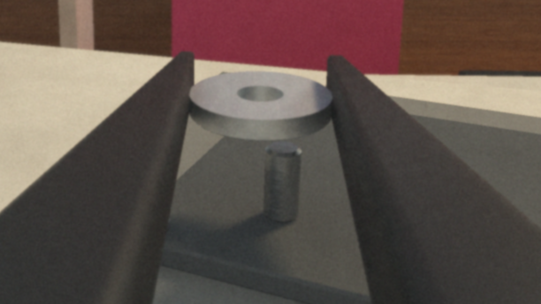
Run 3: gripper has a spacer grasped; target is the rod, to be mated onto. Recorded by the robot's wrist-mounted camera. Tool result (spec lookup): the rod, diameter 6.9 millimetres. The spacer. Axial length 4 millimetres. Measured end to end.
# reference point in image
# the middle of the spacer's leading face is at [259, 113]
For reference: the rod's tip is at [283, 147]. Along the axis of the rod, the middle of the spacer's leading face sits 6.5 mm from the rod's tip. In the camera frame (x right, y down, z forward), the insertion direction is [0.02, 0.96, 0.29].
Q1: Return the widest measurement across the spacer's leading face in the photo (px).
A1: 141 px
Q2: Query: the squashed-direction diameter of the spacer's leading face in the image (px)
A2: 51 px
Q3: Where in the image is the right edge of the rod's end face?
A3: [298, 147]
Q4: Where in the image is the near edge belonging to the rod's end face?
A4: [283, 152]
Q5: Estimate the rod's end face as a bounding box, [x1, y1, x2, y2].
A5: [268, 141, 297, 152]
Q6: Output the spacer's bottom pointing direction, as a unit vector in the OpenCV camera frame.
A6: [0.02, 0.96, 0.29]
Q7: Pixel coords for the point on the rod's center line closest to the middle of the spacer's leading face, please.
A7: [284, 115]
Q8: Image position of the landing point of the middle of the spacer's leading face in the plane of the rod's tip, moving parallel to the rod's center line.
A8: [258, 145]
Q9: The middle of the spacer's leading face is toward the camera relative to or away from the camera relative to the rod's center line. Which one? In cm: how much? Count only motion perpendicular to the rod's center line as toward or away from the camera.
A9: away, 0.02 cm
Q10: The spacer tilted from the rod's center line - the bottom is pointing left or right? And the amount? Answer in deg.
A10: 0°
